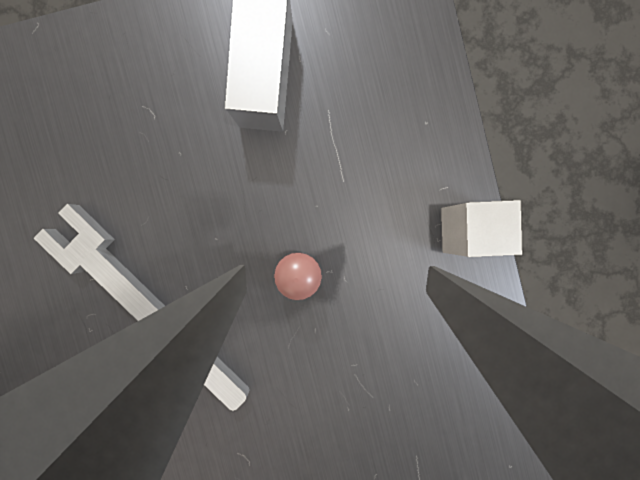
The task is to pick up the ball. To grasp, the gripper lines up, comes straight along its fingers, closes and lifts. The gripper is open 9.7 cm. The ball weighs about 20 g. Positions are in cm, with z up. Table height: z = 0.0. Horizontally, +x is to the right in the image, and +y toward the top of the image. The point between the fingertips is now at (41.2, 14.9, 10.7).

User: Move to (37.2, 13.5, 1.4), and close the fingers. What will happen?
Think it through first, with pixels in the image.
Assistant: Open fingertips: (230, 275) and (339, 276)
Their height above the table: 1.4 cm
Way in: clear.
The fingers overlap it by 2.5 cm from their tips.
Width at the pads: 4.0 cm
Once gripped, the pads press on it head-on.
Weight: about 20 g
Center of mass: (298, 276)
The pads can hold that.
Answer: It's held firmly, and lifts cleanly.
